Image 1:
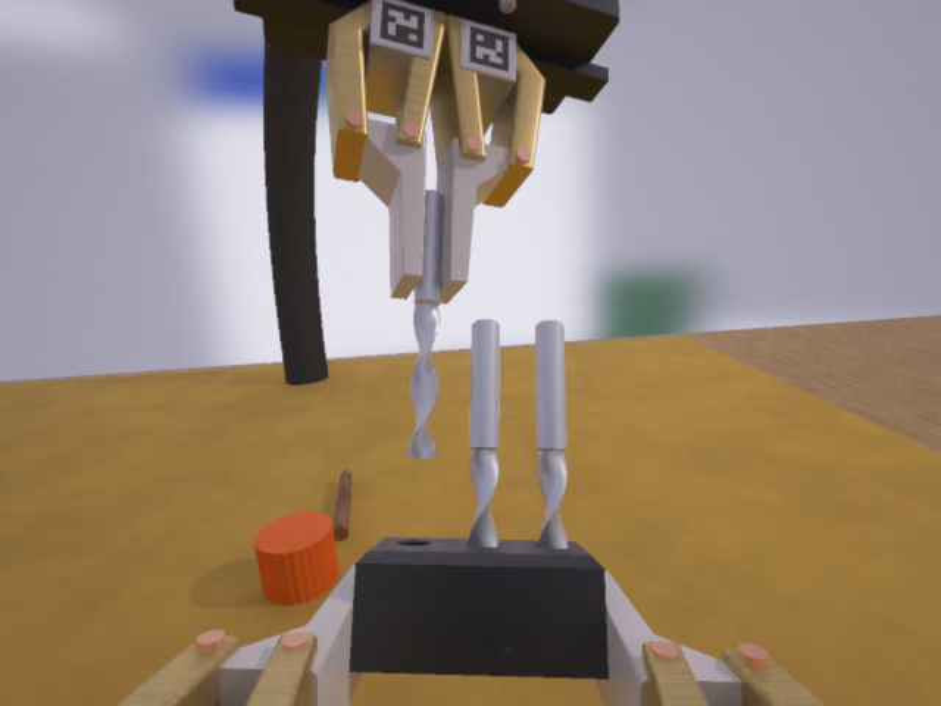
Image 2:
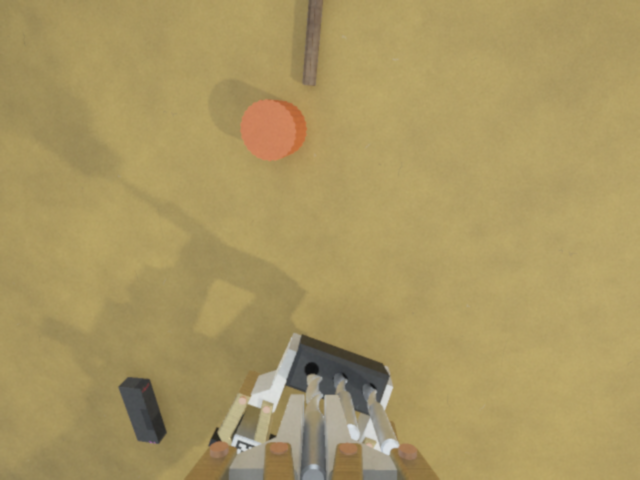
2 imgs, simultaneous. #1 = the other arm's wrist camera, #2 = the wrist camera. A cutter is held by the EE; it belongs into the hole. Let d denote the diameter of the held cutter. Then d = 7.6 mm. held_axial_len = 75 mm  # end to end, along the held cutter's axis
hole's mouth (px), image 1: [413, 542]
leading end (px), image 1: [421, 458]
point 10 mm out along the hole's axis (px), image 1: [415, 500]
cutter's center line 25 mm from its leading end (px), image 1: [425, 364]
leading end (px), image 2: [314, 378]
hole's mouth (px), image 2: [311, 369]
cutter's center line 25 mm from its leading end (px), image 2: [314, 400]
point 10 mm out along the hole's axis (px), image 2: [311, 376]
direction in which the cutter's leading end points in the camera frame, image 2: [-0.01, 0.02, 1.00]
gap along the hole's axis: 20.4 mm
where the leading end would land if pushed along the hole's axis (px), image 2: [315, 364]
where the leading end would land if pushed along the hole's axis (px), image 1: [418, 540]
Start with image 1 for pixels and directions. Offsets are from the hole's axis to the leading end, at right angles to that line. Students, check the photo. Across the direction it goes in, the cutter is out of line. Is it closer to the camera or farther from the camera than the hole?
Farther
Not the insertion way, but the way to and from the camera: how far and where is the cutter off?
3.3 mm too far from the camera
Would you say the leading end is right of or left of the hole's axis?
right
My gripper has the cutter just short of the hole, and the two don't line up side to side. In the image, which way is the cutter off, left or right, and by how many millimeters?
Right, 1.1 mm
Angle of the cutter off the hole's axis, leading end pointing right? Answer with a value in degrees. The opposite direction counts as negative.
0
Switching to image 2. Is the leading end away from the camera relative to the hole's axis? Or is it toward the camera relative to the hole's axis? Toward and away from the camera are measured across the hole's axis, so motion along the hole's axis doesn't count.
toward
